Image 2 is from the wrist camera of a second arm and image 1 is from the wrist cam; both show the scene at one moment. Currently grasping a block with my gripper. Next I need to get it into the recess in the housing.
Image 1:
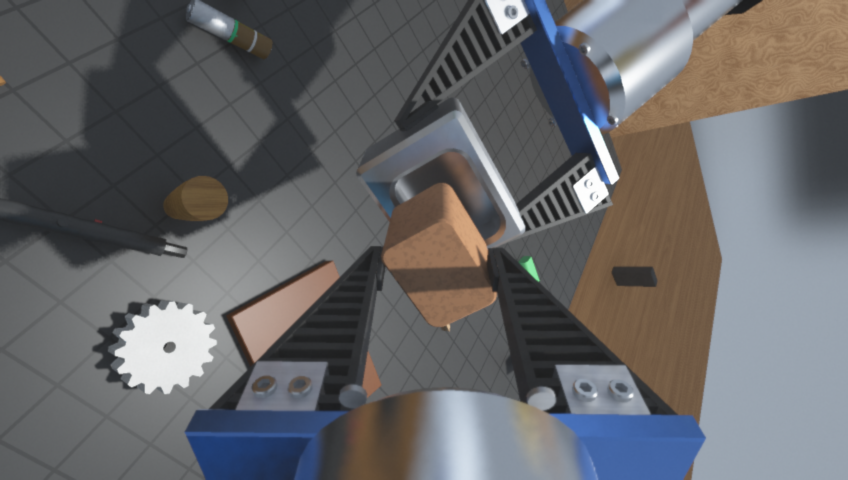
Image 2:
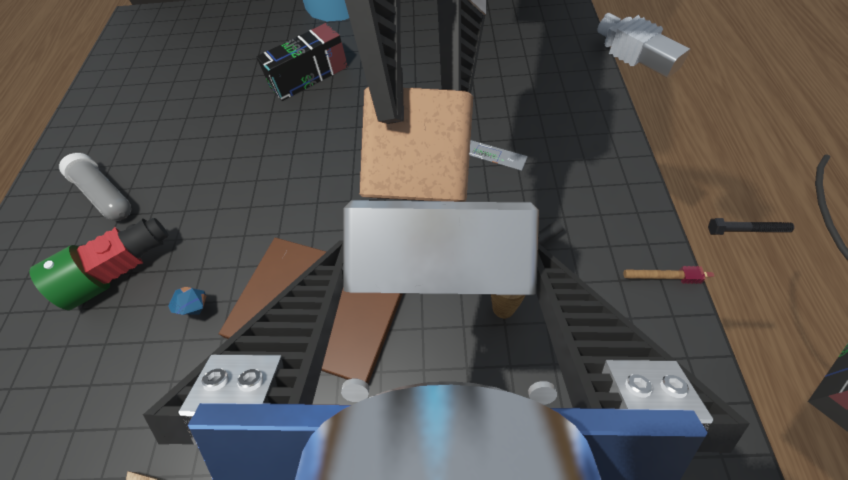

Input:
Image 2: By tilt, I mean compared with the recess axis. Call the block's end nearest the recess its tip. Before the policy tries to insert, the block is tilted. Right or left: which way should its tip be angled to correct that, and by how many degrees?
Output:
Right, 3 degrees
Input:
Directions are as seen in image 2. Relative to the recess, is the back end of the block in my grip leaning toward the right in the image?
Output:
Yes
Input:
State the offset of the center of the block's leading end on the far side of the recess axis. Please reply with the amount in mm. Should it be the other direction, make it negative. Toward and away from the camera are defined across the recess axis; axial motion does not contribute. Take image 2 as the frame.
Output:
8.0
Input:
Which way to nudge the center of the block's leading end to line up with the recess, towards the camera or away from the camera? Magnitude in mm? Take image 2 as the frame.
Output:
8.0 mm towards
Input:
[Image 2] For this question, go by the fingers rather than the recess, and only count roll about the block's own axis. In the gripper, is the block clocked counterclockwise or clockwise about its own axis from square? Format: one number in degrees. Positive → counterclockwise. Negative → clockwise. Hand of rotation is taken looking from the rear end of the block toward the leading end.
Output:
32
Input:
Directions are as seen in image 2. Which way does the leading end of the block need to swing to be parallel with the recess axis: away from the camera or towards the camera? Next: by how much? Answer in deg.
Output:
1° towards
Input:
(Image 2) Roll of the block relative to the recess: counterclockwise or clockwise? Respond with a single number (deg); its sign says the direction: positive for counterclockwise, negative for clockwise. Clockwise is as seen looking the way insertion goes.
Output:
0
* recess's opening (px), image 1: (448, 209)
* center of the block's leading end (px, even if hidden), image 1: (439, 231)
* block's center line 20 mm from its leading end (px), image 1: (439, 253)
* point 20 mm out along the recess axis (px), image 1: (450, 232)
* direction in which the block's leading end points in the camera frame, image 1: [0.03, -0.44, 0.90]
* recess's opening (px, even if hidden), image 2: (430, 202)
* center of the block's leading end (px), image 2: (413, 200)
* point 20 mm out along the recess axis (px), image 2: (431, 146)
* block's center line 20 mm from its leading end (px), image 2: (416, 146)
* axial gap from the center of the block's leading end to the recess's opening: 1.1 mm
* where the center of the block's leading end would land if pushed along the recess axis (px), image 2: (413, 203)
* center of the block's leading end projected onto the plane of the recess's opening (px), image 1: (439, 230)
